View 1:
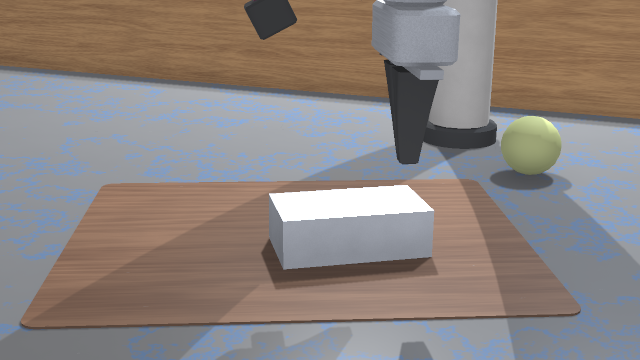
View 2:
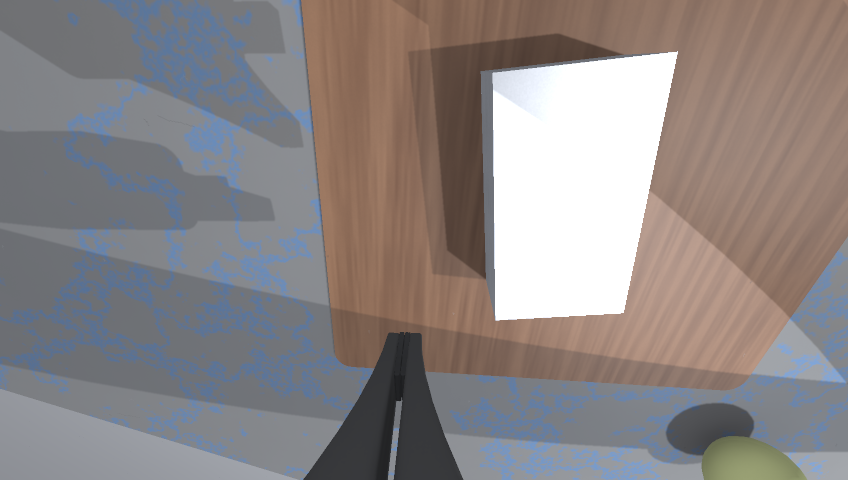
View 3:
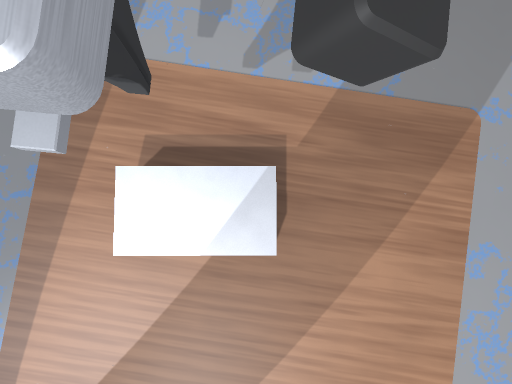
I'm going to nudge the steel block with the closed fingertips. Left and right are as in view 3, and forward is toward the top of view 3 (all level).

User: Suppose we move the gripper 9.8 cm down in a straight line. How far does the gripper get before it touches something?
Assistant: About 8.9 cm
